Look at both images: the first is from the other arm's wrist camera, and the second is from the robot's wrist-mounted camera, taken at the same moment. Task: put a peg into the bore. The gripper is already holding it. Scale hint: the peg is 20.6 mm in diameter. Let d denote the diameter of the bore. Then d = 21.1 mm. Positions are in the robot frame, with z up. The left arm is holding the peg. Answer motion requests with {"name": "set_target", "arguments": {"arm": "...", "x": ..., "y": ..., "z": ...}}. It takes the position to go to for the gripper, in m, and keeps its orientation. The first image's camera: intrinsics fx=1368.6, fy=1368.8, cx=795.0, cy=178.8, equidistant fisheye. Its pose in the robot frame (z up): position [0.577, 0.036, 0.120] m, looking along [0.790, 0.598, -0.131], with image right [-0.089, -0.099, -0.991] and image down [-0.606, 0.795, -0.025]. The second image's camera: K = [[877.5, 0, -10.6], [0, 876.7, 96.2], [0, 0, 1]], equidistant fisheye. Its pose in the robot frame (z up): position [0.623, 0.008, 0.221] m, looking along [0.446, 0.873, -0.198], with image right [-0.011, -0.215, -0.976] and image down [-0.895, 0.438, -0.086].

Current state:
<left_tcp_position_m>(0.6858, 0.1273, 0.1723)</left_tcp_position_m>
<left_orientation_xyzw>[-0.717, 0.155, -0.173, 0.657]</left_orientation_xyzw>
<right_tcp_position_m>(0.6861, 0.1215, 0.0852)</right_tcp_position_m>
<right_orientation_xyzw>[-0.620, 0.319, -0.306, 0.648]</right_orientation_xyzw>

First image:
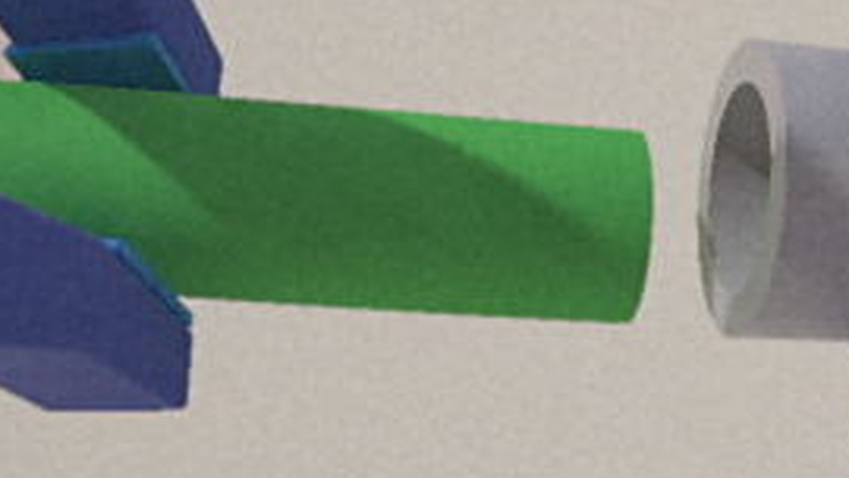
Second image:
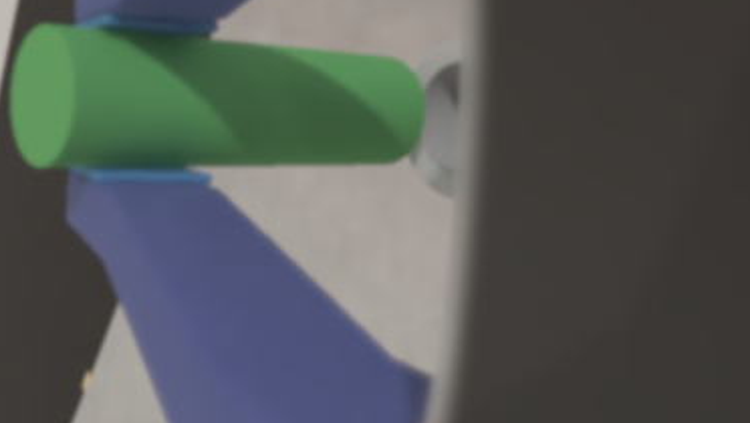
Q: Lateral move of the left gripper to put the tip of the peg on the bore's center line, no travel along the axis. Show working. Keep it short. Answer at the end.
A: Now at (0.6858, 0.1273, 0.1723)
Move by (-0.0063, -0.0109, -0.0026)
x: 0.6858 - 0.0063 = 0.6795
y: 0.1273 - 0.0109 = 0.1164
z: 0.1723 - 0.0026 = 0.1697
=> {"name": "set_target", "arguments": {"arm": "left", "x": 0.6795, "y": 0.1164, "z": 0.1697}}
